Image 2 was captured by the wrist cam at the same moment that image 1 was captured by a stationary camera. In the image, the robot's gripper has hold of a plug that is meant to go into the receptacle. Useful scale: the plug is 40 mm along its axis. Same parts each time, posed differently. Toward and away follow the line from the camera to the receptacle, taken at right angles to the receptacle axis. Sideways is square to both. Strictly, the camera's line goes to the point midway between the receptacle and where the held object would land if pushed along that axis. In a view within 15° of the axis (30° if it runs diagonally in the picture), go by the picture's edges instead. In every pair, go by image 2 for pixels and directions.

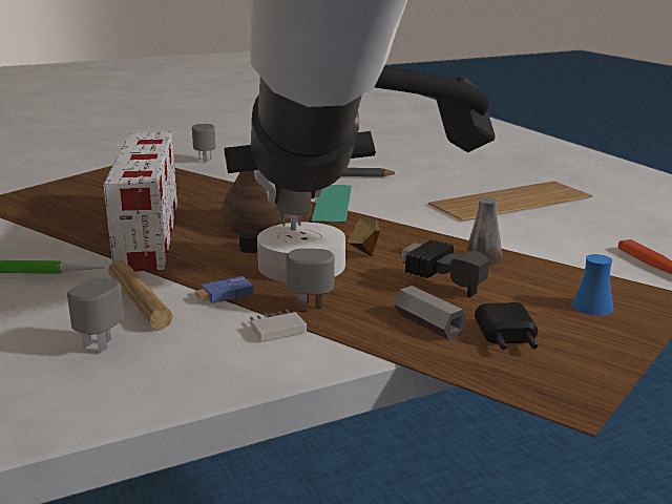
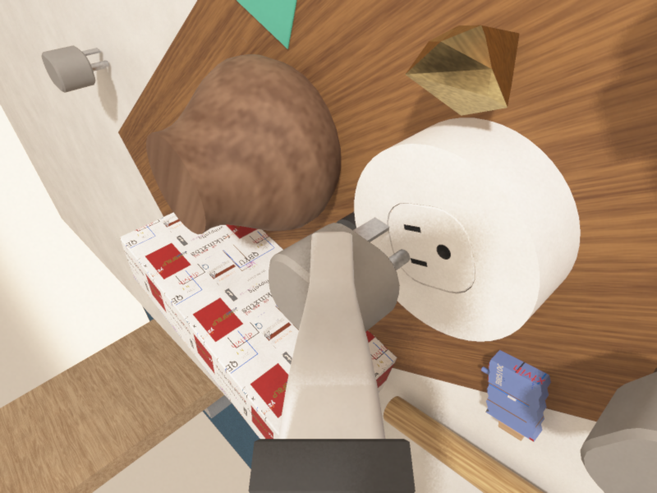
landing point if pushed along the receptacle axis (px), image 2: (399, 239)
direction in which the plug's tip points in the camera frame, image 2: [0.71, -0.43, 0.56]

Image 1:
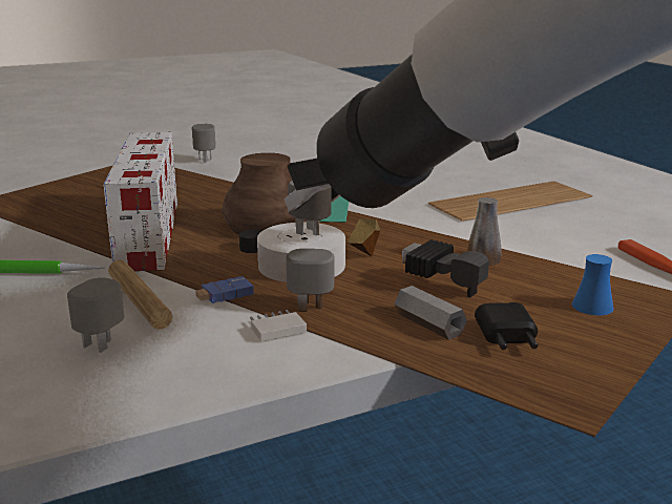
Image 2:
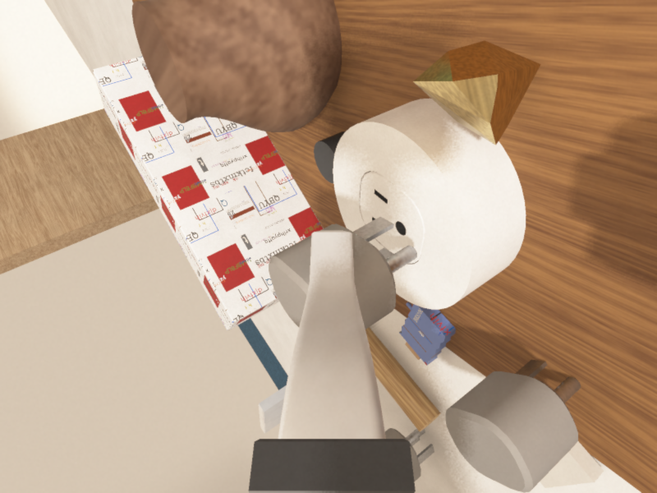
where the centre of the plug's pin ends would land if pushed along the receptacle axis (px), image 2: (413, 236)
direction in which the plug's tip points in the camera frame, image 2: [0.81, -0.45, 0.39]
